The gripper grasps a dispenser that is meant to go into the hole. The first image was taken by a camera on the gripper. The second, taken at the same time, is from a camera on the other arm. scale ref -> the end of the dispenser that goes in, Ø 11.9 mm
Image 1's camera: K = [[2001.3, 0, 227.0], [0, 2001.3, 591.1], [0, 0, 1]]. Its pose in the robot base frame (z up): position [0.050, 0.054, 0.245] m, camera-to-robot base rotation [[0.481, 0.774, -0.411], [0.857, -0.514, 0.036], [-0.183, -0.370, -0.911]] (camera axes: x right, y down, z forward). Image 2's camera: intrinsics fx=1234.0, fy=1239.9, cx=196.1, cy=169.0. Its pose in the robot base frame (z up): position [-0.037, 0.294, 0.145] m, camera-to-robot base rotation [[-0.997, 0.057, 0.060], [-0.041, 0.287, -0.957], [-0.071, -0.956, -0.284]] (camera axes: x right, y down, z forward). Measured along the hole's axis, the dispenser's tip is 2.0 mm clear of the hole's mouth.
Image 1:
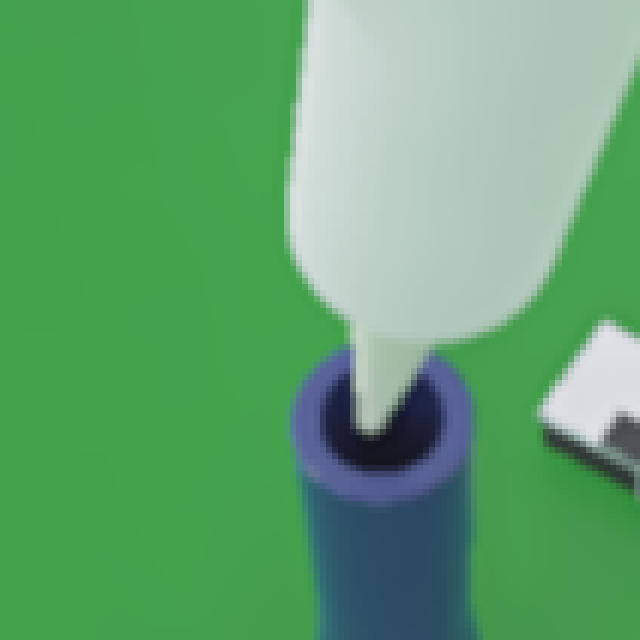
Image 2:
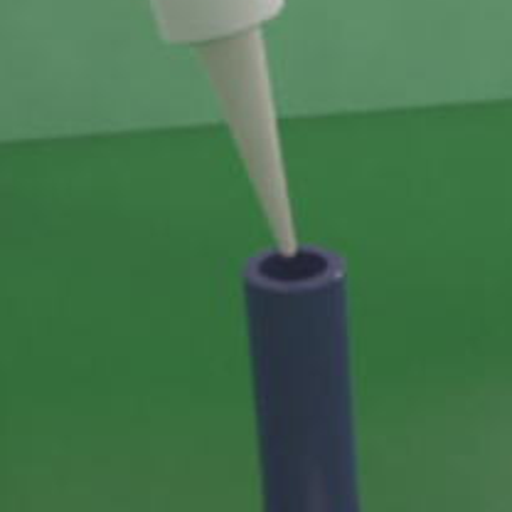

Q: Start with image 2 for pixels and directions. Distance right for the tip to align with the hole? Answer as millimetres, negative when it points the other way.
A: 0.5
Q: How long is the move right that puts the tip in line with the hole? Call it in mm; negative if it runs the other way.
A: 0.5
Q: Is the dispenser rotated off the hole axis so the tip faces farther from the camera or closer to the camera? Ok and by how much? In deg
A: 2° farther
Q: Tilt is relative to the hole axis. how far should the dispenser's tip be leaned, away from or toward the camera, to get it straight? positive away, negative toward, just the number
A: -2°
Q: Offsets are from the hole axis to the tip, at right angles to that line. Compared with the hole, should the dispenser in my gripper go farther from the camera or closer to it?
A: It should go closer to the camera.
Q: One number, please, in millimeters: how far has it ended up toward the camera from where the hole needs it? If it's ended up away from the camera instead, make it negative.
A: -1.5 mm
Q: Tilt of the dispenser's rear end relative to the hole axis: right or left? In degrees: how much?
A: 10° left
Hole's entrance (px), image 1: (382, 418)
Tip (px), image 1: (371, 419)
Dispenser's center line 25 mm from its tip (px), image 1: (396, 321)
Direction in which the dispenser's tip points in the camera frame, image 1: [-0.02, 0.26, 0.96]
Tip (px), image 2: (289, 252)
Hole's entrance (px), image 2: (292, 265)
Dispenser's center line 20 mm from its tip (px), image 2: (261, 154)
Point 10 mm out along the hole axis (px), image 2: (289, 215)
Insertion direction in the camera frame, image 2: [0.10, 0.93, 0.36]
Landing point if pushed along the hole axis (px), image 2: (289, 262)
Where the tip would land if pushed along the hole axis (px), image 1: (371, 428)
